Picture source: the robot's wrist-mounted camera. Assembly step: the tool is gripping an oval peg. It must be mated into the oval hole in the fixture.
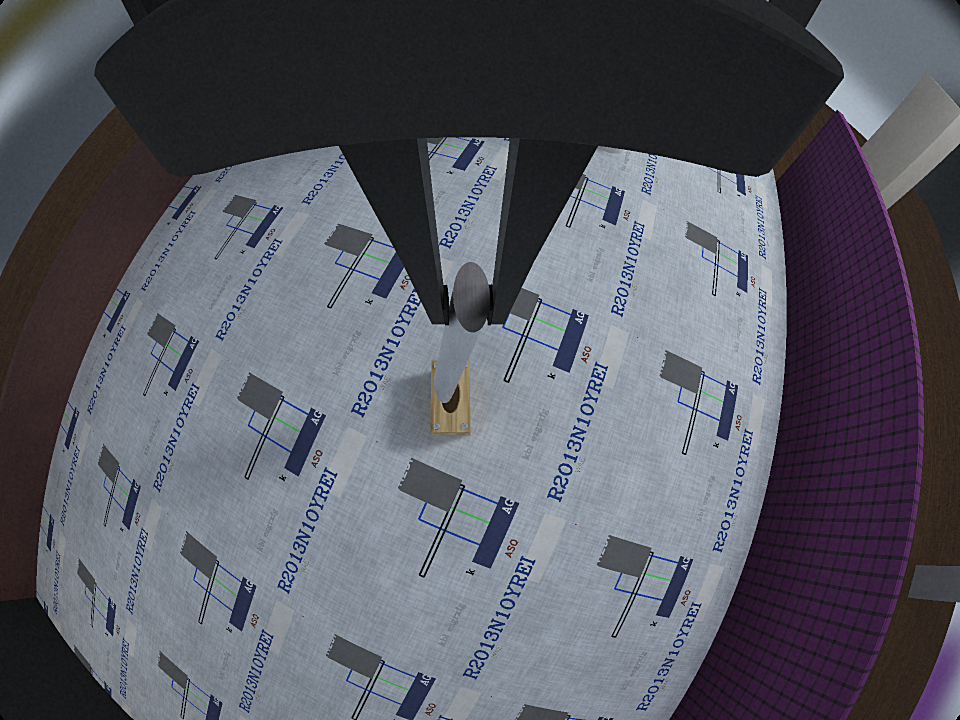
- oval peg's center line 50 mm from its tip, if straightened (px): (439, 361)
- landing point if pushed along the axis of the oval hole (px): (449, 399)
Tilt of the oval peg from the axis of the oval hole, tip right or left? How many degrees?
left, 9 degrees
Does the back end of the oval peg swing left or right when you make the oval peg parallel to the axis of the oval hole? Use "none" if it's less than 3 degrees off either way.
left
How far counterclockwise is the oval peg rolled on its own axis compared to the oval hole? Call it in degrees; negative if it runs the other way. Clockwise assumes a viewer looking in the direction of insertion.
0
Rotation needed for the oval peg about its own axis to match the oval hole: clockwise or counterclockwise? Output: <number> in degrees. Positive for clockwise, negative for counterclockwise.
0
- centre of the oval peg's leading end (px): (444, 380)
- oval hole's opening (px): (449, 393)
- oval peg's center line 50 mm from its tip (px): (451, 358)
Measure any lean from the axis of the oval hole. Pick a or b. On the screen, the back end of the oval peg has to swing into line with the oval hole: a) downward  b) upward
a
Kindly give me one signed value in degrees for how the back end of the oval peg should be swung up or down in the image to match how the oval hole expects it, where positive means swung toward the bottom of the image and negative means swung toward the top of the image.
+3°
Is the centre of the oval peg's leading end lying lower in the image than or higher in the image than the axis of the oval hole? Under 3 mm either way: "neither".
lower
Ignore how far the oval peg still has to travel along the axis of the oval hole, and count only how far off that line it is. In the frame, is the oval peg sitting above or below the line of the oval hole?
Below
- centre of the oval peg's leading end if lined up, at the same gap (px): (444, 373)
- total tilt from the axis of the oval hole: 9 degrees
